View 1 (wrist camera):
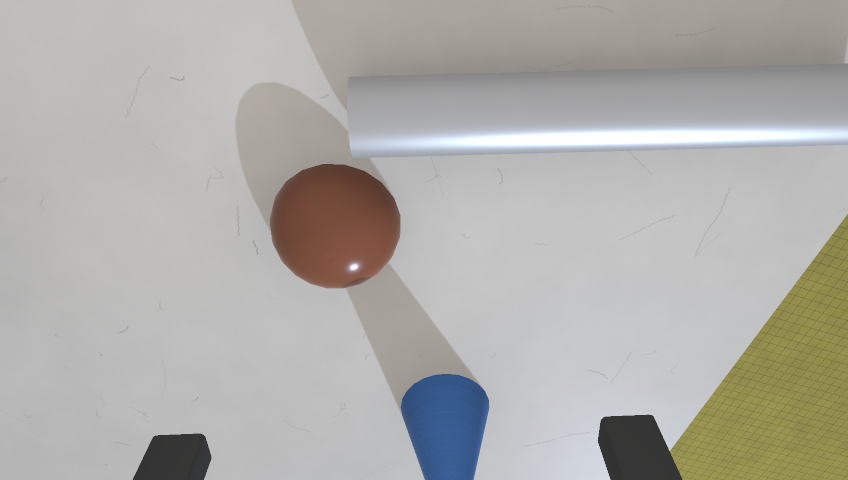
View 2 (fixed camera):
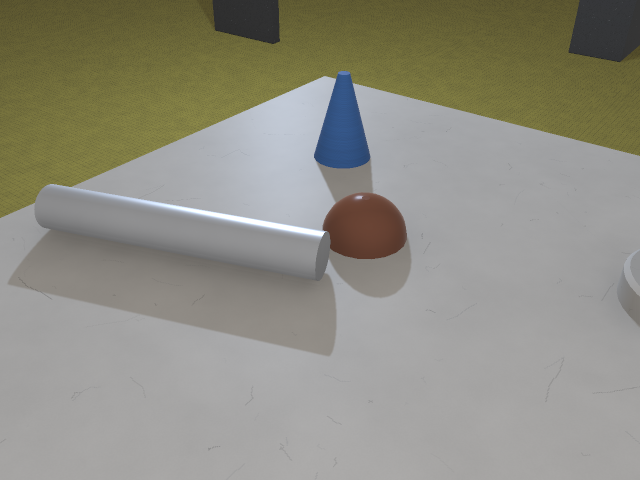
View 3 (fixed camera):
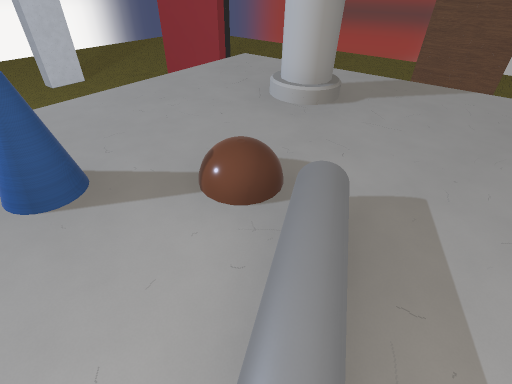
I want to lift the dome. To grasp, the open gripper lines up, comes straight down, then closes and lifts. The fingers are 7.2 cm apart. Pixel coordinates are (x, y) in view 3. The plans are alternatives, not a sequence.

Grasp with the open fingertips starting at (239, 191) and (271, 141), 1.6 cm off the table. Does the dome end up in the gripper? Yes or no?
No

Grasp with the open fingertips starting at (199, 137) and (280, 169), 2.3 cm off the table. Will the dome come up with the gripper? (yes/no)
no

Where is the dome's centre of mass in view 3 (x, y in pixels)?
(241, 165)
